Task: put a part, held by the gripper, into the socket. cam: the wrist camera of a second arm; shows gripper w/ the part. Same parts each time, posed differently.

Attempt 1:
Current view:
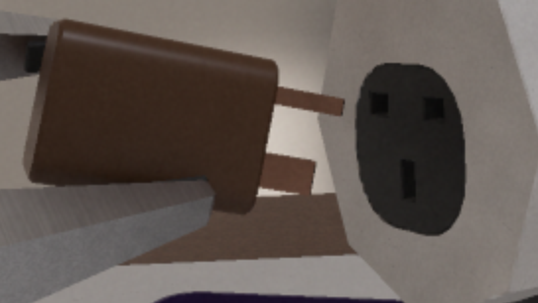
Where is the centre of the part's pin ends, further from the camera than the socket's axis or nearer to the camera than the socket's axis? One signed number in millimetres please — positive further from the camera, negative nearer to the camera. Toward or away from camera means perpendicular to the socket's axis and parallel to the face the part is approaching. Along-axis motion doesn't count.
9.7

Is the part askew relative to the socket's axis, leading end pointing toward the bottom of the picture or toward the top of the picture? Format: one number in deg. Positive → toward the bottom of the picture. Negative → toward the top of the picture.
16.2

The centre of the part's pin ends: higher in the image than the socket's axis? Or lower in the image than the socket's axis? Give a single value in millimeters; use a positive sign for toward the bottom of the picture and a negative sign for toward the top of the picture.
-3.0

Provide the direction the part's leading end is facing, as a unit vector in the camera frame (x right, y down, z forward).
[0.93, 0.19, 0.31]

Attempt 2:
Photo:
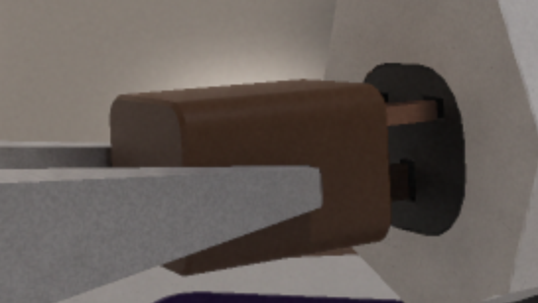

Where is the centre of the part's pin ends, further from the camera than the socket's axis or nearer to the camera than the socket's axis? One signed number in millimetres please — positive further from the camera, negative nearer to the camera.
0.0

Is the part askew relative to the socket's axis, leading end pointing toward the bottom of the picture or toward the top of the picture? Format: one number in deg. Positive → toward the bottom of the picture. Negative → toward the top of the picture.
0.0

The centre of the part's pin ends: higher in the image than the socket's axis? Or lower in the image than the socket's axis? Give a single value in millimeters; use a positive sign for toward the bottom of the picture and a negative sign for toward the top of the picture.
0.0

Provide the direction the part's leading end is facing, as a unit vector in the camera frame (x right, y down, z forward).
[0.85, -0.06, 0.52]

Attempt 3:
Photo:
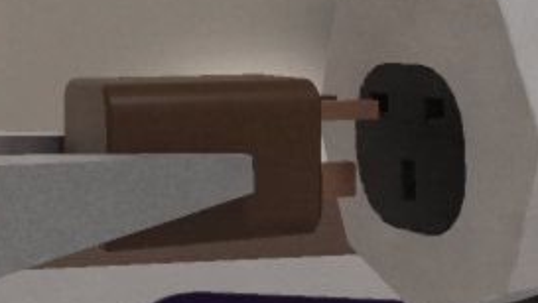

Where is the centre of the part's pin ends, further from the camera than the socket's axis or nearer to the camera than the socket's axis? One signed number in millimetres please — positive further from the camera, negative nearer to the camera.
9.8

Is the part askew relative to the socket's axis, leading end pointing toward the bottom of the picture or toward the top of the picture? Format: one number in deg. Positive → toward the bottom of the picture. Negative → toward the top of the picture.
3.5

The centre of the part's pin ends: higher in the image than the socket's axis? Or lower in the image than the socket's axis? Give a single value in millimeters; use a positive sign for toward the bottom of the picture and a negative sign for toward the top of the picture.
-1.9

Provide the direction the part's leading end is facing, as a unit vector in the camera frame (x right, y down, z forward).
[0.90, -0.02, 0.44]

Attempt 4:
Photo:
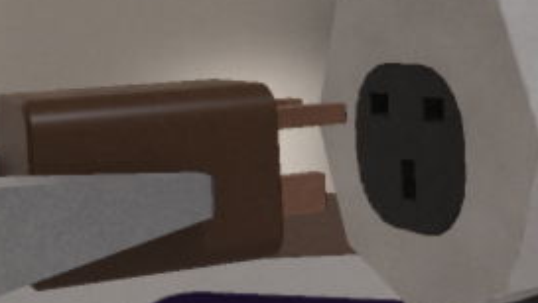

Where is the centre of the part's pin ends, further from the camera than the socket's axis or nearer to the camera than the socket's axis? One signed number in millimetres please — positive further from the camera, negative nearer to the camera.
-10.5

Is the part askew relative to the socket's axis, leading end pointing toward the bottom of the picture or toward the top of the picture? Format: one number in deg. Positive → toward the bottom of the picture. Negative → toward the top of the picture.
1.1

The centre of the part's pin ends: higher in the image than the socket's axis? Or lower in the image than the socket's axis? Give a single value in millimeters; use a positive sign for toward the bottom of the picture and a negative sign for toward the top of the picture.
-0.9

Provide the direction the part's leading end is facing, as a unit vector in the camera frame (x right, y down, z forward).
[0.90, -0.06, 0.43]

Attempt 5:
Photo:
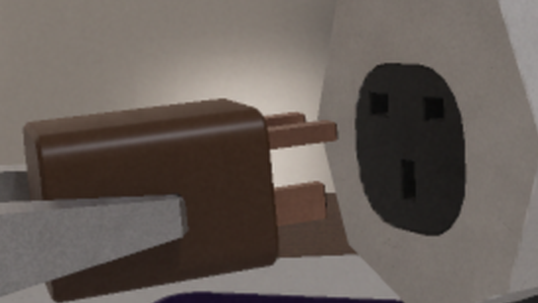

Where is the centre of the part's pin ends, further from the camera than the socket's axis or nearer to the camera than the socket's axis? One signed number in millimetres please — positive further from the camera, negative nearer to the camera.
7.4

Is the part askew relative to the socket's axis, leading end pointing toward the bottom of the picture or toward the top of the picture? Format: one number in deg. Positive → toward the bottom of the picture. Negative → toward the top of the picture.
-0.9

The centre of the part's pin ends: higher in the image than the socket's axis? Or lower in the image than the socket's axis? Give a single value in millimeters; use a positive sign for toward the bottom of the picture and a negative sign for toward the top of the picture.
1.7

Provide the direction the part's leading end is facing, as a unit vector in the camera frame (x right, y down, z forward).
[0.93, -0.11, 0.34]

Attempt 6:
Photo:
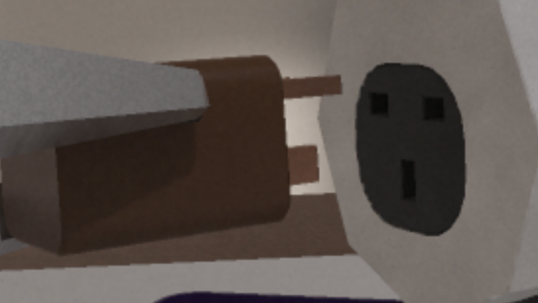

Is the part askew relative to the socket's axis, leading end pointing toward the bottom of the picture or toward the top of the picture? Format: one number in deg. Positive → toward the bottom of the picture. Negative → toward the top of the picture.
0.0

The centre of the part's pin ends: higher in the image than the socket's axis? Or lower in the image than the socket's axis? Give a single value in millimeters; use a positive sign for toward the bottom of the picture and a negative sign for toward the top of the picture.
-6.8

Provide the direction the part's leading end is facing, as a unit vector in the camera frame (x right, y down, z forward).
[0.85, -0.06, 0.52]
